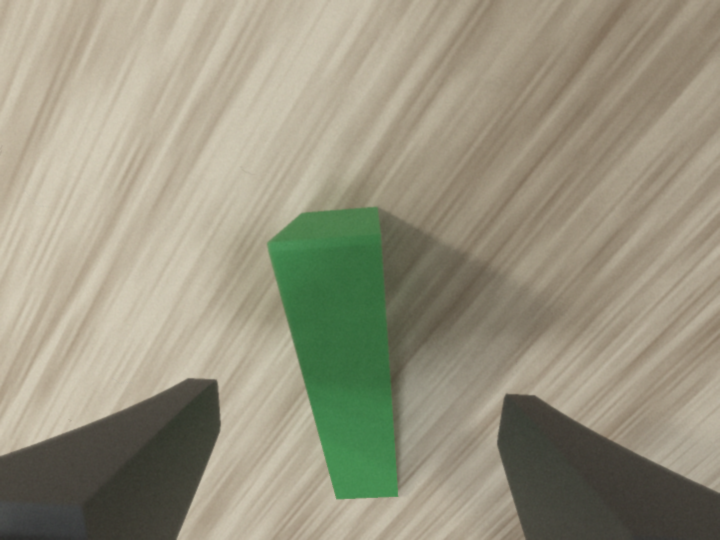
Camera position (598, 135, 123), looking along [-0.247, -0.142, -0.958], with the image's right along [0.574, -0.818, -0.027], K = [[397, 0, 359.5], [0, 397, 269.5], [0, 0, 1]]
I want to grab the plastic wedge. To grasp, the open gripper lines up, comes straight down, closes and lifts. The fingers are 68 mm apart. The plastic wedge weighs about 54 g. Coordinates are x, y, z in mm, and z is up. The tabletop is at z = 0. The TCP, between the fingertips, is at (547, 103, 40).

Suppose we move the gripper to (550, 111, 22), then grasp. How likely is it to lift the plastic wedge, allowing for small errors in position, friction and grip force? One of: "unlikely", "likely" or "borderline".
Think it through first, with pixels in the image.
Open fingertips: (220, 342) and (462, 354)
Their height above the table: 22 mm
Way in: clear.
The fingers overlap it by 11 mm from their tips.
Width at the pads: 25 mm
Once gripped, the pads press on it head-on.
Weight: about 54 g
Center of mass: (348, 344), 3 mm horizontally from the middle of where it's gripped
The pads can hold that.
Answer: likely
